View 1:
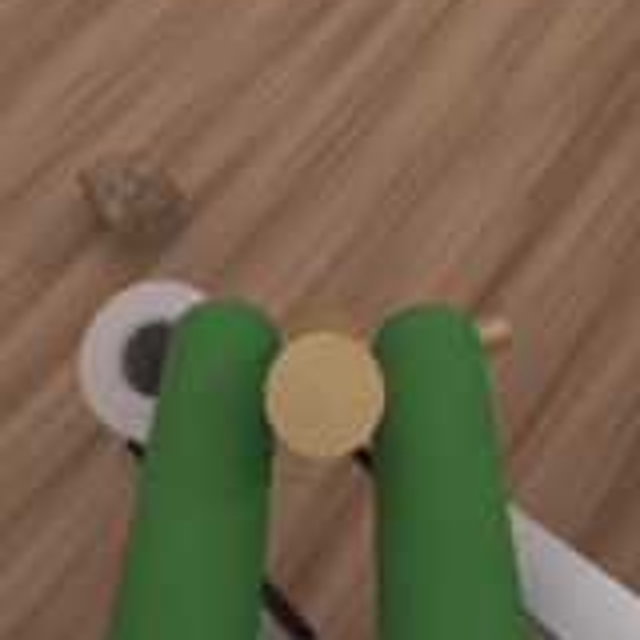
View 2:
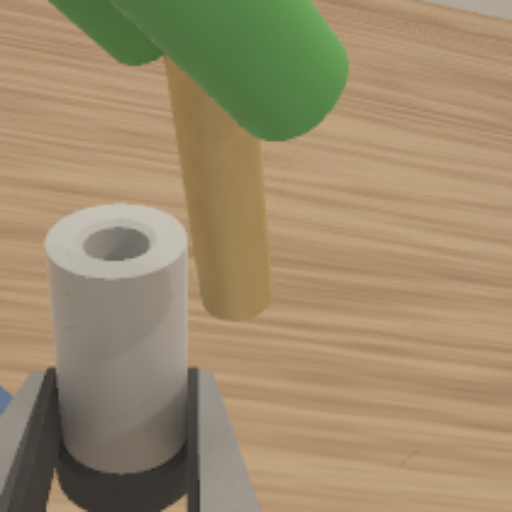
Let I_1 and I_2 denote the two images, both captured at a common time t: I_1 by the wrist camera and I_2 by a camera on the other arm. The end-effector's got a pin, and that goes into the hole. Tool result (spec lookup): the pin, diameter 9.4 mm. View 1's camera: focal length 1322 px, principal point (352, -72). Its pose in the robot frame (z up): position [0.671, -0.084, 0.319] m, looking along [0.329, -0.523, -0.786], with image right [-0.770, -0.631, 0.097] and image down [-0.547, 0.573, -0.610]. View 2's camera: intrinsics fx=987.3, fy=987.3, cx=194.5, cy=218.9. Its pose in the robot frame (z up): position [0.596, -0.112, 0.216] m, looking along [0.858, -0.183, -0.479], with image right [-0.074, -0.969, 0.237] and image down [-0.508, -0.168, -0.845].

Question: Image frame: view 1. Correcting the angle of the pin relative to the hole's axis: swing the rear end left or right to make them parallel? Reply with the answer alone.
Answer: left
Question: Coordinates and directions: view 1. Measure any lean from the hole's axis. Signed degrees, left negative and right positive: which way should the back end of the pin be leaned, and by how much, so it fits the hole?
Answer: -4.1°
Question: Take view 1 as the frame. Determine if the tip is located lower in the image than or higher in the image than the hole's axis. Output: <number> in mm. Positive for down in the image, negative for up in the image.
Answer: -1.3
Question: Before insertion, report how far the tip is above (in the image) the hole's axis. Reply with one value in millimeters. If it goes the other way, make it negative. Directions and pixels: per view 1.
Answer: 1.3
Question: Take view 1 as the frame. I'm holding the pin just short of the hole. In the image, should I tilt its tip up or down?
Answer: Down
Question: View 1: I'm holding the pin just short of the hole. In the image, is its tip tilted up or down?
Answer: Up
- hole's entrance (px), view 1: (155, 358)
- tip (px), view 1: (326, 344)
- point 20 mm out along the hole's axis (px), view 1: (124, 330)
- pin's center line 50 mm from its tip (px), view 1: (325, 373)
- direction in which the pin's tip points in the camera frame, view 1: [-0.02, 0.25, 0.97]
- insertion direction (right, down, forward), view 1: [0.06, 0.46, 0.89]
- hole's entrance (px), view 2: (116, 239)
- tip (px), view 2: (236, 294)
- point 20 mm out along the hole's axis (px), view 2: (110, 112)
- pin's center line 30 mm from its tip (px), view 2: (214, 107)
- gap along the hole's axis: 1.2 mm
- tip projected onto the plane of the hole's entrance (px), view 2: (236, 301)
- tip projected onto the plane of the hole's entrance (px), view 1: (326, 346)
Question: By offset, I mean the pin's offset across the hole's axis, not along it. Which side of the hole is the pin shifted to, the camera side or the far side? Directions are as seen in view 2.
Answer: The camera side, 16.1 mm.
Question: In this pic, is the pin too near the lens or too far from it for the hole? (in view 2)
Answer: Too near
